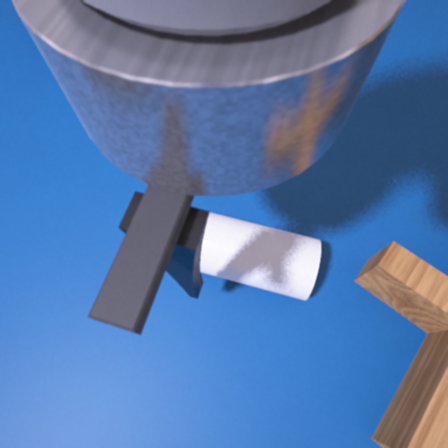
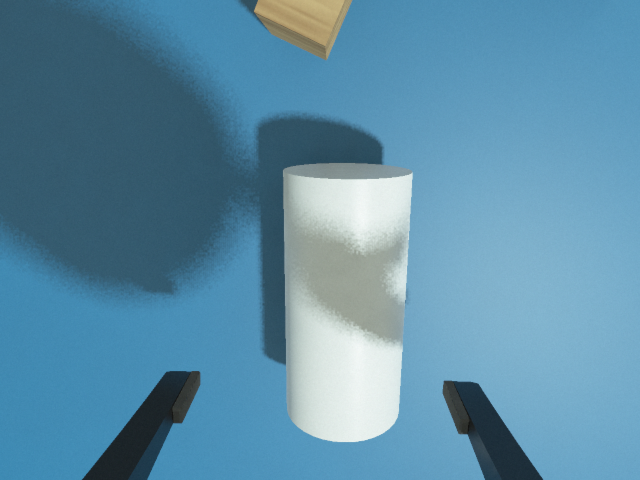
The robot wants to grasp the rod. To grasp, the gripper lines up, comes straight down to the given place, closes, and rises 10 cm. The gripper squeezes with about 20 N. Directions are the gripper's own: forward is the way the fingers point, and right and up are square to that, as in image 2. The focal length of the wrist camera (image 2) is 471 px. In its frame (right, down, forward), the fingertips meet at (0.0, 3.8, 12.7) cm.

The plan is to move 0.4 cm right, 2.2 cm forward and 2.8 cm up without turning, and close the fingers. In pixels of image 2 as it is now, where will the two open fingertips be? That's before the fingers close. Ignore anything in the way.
(230, 254) and (448, 261)

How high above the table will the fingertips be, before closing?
1.0 cm

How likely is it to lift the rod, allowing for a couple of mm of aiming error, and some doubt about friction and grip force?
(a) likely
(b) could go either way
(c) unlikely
a
